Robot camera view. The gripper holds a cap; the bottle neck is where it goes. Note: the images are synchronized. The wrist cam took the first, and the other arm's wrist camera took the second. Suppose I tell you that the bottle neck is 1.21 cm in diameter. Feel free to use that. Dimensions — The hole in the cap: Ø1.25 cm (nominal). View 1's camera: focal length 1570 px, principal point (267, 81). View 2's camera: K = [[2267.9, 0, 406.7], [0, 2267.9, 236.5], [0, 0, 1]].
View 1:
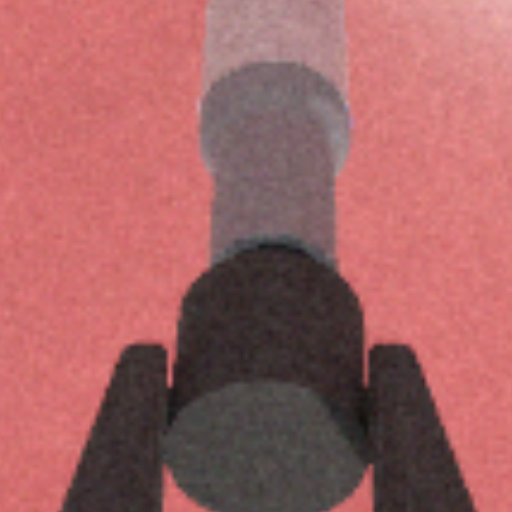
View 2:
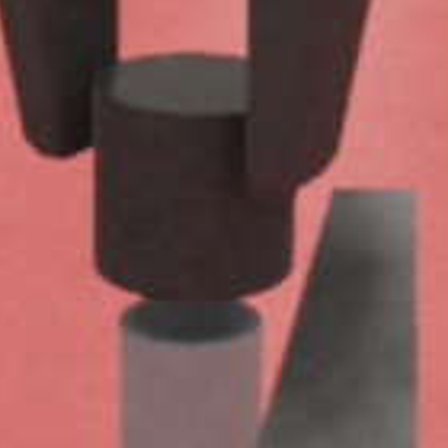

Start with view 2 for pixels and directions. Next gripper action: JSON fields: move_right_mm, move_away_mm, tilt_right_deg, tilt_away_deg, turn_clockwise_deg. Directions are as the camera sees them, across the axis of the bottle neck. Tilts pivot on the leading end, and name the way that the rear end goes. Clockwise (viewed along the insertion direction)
{"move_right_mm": -0.2, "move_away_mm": -0.1, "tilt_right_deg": -1, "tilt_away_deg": 1, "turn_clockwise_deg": 0}
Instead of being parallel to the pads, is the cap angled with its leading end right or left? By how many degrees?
Left, 1°
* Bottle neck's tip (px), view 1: (273, 284)
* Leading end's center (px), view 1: (271, 320)
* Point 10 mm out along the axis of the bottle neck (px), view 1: (272, 363)
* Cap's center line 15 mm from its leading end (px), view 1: (267, 448)
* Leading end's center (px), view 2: (193, 265)
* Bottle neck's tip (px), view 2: (191, 317)
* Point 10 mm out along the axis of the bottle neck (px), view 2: (191, 203)
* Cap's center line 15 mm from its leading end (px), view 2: (197, 91)
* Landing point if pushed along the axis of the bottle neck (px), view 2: (193, 316)
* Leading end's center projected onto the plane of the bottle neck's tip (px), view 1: (271, 286)
